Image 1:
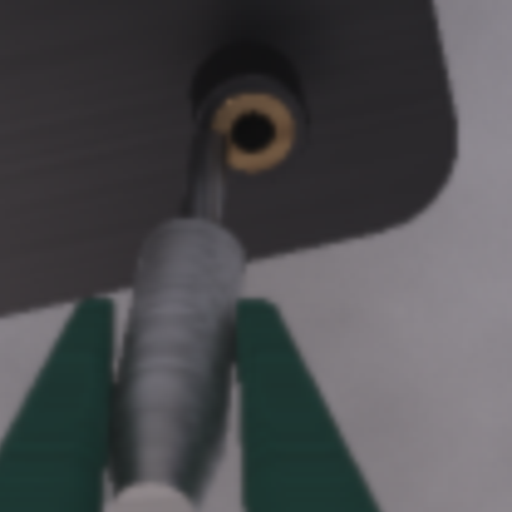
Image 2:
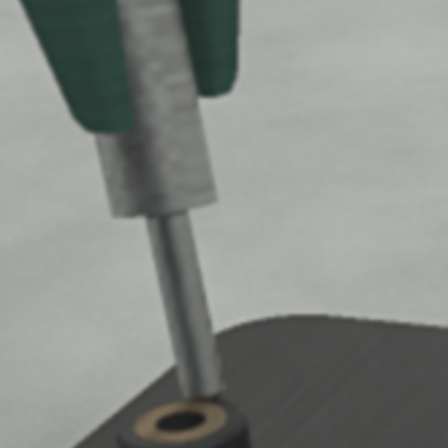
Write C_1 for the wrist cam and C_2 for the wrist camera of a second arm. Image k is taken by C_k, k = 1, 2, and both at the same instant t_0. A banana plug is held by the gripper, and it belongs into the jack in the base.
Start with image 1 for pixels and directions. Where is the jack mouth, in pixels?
(252, 132)

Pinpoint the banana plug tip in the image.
(211, 141)

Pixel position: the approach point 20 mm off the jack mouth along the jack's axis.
(269, 228)

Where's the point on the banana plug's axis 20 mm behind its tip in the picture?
(190, 276)

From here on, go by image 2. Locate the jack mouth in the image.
(180, 421)

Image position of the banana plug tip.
(205, 398)

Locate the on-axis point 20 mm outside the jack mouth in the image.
(145, 218)

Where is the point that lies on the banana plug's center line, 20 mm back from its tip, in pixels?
(160, 187)

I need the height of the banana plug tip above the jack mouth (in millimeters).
0.4

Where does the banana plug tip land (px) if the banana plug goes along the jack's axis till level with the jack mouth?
(205, 402)

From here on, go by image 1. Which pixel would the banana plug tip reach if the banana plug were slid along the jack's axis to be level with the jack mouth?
(210, 139)

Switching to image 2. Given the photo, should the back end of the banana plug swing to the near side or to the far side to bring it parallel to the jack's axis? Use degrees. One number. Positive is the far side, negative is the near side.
-13.9

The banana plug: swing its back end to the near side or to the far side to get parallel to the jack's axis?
near side

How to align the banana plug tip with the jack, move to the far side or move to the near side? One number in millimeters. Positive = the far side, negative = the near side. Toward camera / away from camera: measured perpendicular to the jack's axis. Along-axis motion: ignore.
-3.5

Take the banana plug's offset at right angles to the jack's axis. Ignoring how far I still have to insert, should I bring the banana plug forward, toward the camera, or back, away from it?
I should bring it forward.

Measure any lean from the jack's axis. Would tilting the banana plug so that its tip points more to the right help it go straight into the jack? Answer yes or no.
no

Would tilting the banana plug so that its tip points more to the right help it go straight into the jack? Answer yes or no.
no

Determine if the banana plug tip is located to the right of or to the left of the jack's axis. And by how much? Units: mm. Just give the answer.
2.5 mm right

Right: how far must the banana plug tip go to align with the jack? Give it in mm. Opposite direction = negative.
-2.5
